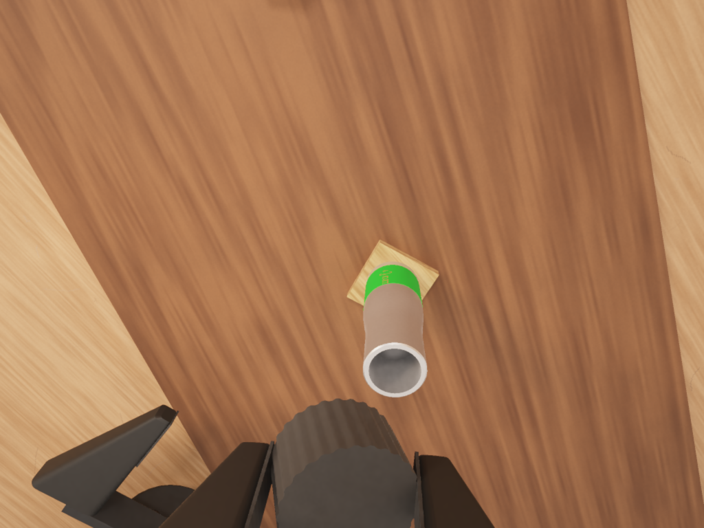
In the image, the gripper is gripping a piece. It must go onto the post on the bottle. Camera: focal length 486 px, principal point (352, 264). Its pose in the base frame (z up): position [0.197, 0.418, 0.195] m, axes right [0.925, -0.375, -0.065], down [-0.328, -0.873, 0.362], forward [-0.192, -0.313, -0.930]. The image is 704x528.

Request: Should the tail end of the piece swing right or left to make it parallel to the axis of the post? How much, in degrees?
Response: 17° left
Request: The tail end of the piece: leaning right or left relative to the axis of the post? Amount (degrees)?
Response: 17° right
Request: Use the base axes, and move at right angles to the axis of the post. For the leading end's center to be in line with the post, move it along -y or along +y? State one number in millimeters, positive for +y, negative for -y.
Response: -14
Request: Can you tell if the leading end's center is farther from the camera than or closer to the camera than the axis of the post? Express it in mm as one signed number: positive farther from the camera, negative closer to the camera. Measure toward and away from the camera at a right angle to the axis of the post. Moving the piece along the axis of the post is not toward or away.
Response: -9
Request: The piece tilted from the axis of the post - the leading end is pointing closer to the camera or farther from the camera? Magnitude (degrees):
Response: 6° farther
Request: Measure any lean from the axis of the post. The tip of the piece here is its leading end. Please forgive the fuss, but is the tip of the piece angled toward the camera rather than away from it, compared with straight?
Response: No
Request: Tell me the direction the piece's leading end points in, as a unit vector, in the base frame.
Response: [-0.31, 0.03, -0.95]
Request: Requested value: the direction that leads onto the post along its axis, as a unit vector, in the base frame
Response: [0.00, 0.00, -1.00]
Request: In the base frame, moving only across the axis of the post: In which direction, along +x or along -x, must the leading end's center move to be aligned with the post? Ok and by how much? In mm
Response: 9 mm +x
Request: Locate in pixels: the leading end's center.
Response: (333, 454)
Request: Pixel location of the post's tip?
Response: (394, 371)
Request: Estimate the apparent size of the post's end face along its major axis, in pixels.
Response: 64
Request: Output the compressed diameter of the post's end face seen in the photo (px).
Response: 54
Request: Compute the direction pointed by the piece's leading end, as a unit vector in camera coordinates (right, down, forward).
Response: [-0.23, -0.27, 0.94]
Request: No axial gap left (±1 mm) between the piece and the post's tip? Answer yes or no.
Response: No
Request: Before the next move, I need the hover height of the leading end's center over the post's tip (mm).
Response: 46
